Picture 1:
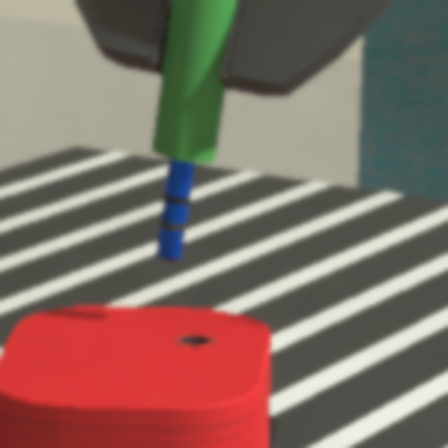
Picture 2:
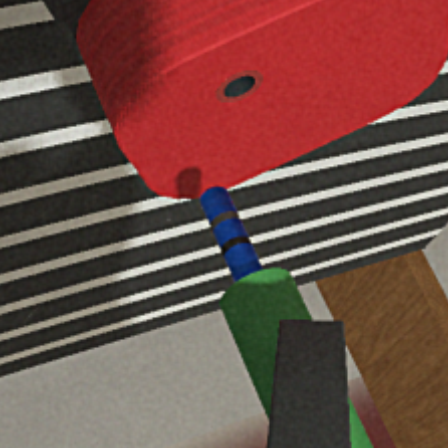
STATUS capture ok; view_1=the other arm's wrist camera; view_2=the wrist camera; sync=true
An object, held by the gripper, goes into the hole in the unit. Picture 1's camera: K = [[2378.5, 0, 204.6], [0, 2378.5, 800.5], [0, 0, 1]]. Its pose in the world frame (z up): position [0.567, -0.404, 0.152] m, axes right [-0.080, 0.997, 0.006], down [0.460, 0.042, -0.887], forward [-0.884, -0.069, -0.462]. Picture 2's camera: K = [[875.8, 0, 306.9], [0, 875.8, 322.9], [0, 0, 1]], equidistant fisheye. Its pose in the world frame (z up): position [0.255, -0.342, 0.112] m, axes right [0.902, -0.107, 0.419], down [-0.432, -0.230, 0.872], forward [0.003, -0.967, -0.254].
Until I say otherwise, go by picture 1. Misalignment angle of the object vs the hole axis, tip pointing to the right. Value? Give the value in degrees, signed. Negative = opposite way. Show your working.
Tip at [168, 258]
30 mm back along its center line: [201, 29]
If it were straight, that would be at [167, 26]
The difference has a component of 33.9 px to the right
At about 7.78 px/mm, that's 33.9 / 7.78 = 4.4 mm
Its rear end leans asin(4.4 / 30) = 8° that way, so its tip points to the left
Answer: -8
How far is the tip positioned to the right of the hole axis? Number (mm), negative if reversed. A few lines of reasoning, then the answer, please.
Tip at [168, 258], hole at [195, 340]
Gap along the axis ≈ 8.8 mm
Pushed straight in, it lands at [168, 322]
Its miss has a component of 27.1 px to the left
Scale that way ≈ 7.43 px/mm
Offset = 27.1 / 7.43 = 3.6 mm
Answer: -3.6
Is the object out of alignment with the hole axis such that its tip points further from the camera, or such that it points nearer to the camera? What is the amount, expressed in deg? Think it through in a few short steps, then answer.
If it were straight, the object would be seen about 75° from end-on
It's seen about 75° from end-on
Its rear end leans 75 - 75 = 0°
Answer: 0°
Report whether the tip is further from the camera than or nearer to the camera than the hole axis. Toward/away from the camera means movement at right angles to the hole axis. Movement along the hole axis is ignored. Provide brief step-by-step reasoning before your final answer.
Picture 1: tip at [168, 258], hole at [195, 340]
Picture 2: tip at [212, 192], hole at [239, 86]
Let g be the gap along the axis, d the offset away from picture 1's camera, and s the offset to the right in picture 1
s ≈ -3.6 mm
In picture 1 it looks 10.8 mm out along the axis: 0.96 g + 0.29 d = 10.8
In picture 2 it looks -8.4 mm across the axis (right is positive): -1.0 d - 0.03 s = -8.4
Solving: g = 8.7 mm, d = 8.5 mm
Answer: Further
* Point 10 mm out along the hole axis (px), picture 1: [195, 266]
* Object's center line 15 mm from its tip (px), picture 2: [259, 299]
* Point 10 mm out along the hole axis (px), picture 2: [274, 155]
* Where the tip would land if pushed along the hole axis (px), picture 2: [184, 133]
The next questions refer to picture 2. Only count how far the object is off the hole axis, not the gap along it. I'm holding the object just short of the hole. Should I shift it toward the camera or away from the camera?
I should shift it toward the camera.
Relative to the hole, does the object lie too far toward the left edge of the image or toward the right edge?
It lies too far toward the left edge.
